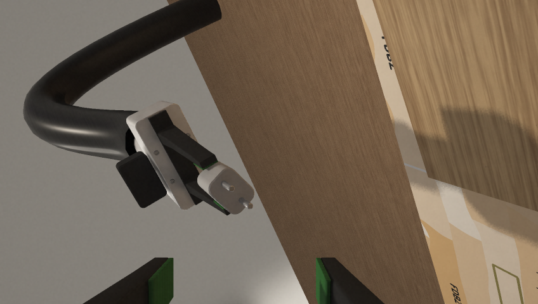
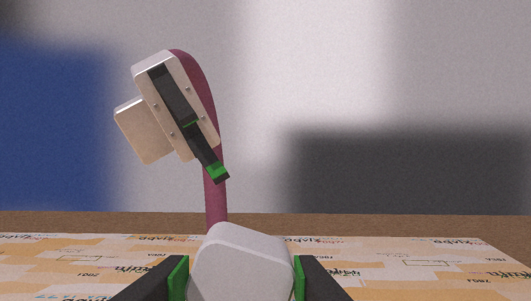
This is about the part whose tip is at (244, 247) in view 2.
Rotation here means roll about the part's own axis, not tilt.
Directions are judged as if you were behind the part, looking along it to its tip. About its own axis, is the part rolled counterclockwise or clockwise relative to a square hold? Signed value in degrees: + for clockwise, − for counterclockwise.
+18
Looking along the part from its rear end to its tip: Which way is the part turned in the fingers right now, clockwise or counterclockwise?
Clockwise
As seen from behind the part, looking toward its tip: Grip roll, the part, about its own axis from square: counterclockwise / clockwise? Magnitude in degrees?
Clockwise, 18°
